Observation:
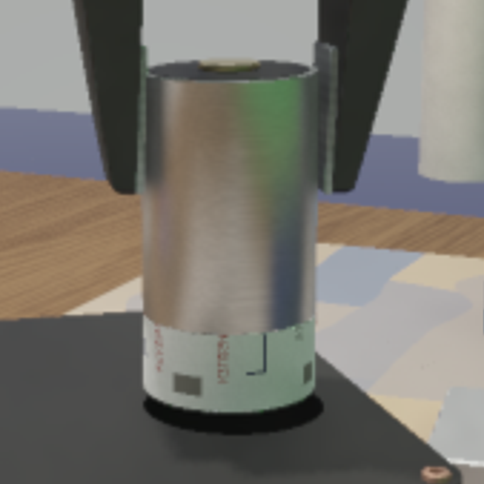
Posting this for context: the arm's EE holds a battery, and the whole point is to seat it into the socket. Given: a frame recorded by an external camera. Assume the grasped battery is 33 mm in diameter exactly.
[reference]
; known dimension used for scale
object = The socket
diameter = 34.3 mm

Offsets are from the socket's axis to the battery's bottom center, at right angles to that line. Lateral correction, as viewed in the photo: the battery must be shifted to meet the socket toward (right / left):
Right
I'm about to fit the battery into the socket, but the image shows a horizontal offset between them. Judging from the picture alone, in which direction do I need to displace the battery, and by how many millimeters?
Right, 0.9 mm.
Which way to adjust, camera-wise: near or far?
Near.
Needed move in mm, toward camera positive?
5.8 mm
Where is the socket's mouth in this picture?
(233, 404)
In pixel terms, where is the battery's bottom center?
(229, 384)
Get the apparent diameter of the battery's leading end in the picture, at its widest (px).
170 px
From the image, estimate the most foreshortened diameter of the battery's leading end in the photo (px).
56 px
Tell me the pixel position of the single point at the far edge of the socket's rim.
(233, 376)
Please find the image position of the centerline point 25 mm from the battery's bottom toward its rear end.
(228, 259)
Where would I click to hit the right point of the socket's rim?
(323, 405)
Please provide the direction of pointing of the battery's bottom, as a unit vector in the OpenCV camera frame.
[0.02, 0.97, 0.25]
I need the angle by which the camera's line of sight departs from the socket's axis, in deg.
71°
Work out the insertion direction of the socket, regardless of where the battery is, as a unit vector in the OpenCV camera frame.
[0.01, 0.97, 0.24]
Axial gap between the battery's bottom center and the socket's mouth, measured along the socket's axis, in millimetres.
2.0 mm
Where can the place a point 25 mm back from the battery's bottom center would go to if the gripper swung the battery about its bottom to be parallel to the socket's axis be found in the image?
(230, 258)
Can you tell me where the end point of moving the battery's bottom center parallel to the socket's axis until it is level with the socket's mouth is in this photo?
(228, 394)
